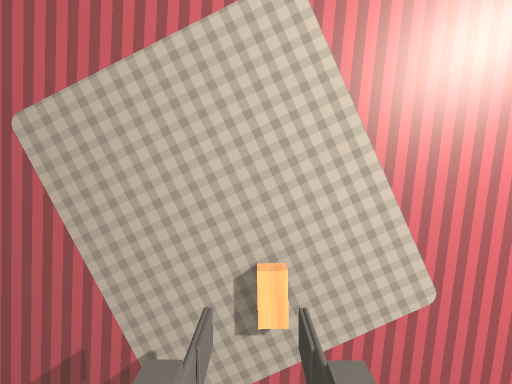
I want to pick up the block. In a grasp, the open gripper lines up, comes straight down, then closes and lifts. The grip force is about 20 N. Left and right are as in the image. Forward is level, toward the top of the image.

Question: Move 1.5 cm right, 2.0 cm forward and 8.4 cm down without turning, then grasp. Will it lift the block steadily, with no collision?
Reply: No.

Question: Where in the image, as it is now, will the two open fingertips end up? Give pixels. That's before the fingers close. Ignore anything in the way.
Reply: (245, 248) and (301, 248)

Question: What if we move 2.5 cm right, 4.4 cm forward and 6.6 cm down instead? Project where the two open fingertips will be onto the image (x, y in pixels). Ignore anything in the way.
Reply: (257, 223) and (318, 223)

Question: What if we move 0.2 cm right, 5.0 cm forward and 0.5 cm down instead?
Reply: (216, 235) and (301, 235)

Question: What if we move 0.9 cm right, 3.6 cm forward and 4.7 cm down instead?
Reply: (235, 240) and (301, 240)
